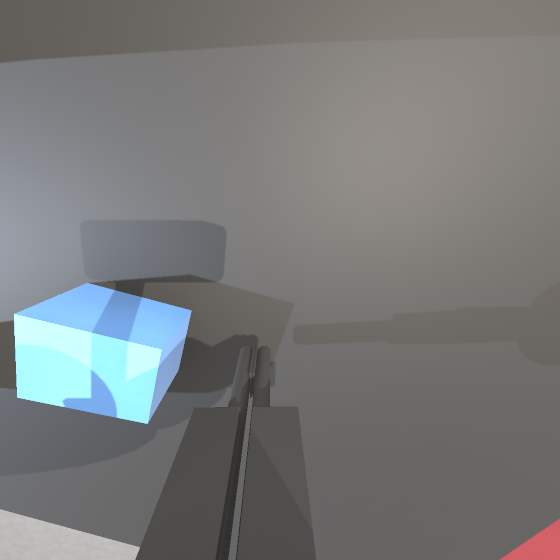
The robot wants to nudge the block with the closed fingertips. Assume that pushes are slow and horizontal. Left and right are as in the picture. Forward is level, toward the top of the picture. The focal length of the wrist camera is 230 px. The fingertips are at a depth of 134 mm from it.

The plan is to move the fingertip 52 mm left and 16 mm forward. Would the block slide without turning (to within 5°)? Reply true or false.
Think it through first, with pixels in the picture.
The push goes from [255, 356] to [160, 333].
In the picture, it goes mostly left.
The center of mass is at [115, 348].
The push's line passes above the center of mass.
Pushing left, above the center of mass, turns it counterclockwise.
Answer: false
